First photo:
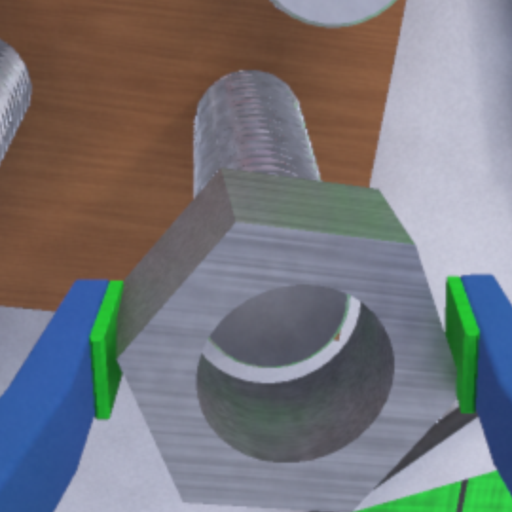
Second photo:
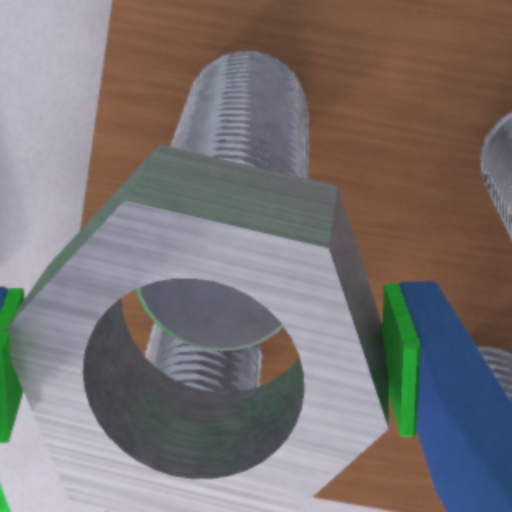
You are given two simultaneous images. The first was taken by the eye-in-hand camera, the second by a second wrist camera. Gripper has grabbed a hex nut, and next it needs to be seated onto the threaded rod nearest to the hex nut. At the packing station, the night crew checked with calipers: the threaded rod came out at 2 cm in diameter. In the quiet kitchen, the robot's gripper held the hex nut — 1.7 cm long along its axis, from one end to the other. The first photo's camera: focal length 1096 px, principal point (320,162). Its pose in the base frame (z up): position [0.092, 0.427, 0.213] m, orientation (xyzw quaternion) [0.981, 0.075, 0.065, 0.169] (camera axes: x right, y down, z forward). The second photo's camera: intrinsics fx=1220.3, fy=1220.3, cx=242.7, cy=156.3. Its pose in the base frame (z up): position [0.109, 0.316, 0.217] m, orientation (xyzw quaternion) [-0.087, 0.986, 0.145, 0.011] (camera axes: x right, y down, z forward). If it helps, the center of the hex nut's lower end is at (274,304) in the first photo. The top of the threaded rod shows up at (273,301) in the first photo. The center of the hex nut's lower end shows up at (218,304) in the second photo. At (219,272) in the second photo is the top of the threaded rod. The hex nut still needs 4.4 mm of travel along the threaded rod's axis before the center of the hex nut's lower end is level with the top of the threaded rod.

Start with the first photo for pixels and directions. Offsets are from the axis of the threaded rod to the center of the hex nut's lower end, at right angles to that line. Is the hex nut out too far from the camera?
No
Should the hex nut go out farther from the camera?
Yes
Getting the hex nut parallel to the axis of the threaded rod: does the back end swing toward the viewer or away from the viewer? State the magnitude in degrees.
Away, 1.0°
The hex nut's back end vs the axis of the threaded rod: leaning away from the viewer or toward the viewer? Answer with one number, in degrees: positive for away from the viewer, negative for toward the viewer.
-1.0
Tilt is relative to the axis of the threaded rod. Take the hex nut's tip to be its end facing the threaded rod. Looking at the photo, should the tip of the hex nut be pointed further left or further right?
It should be pointed further right.
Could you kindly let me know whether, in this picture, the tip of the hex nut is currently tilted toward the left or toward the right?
The tip is tilted toward the left.
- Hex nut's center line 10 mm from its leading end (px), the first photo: (286,344)
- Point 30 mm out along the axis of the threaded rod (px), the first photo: (292,444)
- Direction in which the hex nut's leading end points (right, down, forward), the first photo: [-0.17, -0.32, 0.93]
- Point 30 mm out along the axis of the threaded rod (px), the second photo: (197,404)
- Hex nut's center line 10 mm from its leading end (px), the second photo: (203,347)
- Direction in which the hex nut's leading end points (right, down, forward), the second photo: [0.12, -0.31, 0.94]
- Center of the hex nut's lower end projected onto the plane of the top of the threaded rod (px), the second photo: (220,288)
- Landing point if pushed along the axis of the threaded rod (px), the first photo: (272,288)
